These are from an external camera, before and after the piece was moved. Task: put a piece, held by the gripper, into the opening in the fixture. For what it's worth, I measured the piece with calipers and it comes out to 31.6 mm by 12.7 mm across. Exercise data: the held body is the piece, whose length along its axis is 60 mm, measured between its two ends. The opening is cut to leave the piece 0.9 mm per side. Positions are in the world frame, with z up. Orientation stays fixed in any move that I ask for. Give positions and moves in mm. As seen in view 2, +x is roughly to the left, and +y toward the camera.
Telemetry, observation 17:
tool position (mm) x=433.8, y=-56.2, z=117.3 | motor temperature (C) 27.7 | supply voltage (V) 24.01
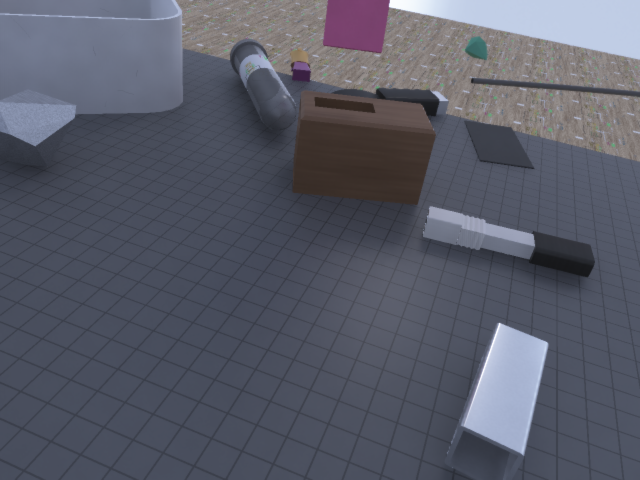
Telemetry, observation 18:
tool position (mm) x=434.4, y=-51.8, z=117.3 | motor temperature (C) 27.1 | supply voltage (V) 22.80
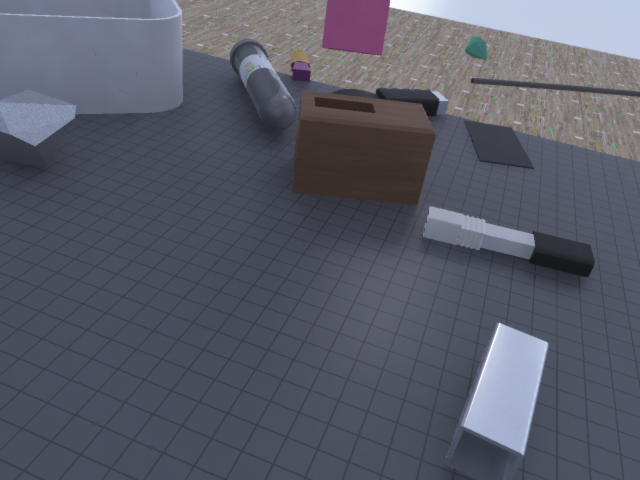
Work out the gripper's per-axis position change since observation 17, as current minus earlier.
x=0.6, y=4.4, z=0.0
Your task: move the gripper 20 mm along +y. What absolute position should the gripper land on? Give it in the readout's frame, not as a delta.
x=434.4, y=-31.8, z=117.3
